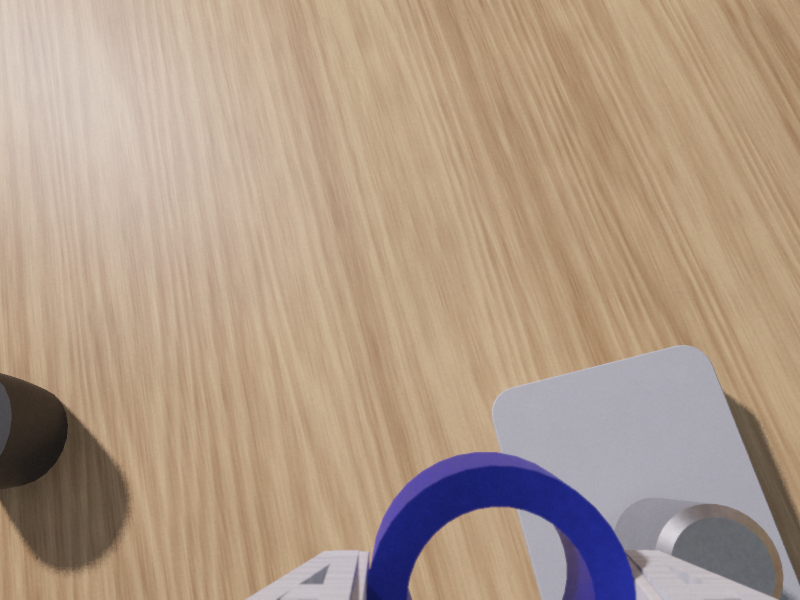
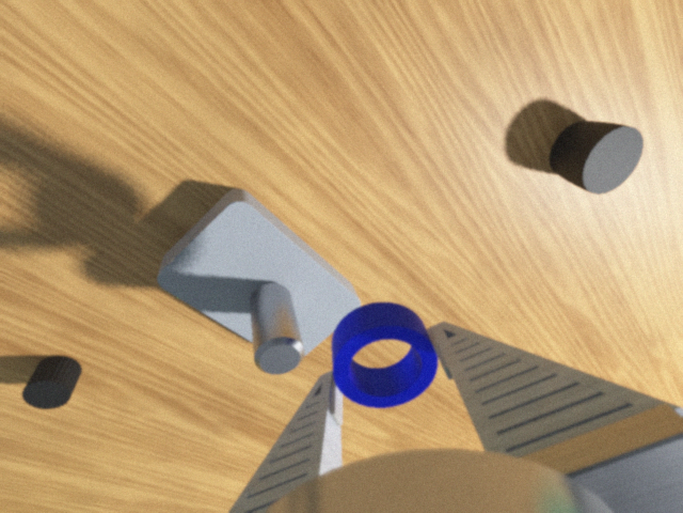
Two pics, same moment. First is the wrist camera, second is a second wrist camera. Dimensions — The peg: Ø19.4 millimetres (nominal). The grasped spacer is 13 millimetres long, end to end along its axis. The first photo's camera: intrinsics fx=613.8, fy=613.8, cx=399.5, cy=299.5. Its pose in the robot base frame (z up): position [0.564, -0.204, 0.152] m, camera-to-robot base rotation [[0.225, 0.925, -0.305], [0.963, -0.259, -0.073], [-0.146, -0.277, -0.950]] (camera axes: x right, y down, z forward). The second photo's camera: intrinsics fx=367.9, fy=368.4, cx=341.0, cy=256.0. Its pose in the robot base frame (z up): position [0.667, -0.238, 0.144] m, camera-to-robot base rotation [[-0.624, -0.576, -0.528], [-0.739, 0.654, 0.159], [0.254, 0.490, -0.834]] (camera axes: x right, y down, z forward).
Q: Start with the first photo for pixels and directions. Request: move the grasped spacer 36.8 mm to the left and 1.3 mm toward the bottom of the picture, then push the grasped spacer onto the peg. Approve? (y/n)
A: No. That move goes the wrong way. Swing the grasped spacer's rear end 8 degrees to the left and 10 degrees toward the top of the picture, pivoting on its leading end. Move the grasped spacer 36.8 mm to the right and 1.3 mm toward the bottom of the picture. Then guide it straight on.
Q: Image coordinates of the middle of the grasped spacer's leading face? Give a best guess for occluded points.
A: [486, 568]
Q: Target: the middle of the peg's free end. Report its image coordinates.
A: [722, 568]
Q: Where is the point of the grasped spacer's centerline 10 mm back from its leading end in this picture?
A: [496, 594]
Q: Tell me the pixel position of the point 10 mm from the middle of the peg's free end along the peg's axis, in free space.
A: [747, 578]
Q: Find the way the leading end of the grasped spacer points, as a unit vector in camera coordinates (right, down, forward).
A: [0.01, 0.11, 0.99]
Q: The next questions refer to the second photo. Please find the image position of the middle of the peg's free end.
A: [280, 360]
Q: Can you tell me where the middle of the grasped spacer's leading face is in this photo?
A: [379, 342]
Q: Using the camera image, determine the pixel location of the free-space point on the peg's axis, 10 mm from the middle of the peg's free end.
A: [283, 380]
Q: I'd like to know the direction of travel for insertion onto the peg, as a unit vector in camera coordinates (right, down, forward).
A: [-0.25, -0.49, 0.83]
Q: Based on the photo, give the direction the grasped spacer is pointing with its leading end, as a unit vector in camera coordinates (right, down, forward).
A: [-0.06, -0.43, 0.90]
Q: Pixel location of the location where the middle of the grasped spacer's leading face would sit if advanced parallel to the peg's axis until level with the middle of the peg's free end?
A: [365, 313]
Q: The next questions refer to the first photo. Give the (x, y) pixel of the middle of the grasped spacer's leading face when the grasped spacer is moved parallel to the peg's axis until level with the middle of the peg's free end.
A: [487, 555]
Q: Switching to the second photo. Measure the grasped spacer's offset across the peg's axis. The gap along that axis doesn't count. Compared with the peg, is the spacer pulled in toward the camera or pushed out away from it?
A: Pulled in
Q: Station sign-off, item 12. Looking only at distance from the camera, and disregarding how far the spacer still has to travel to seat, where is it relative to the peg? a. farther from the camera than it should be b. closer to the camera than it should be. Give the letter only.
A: b
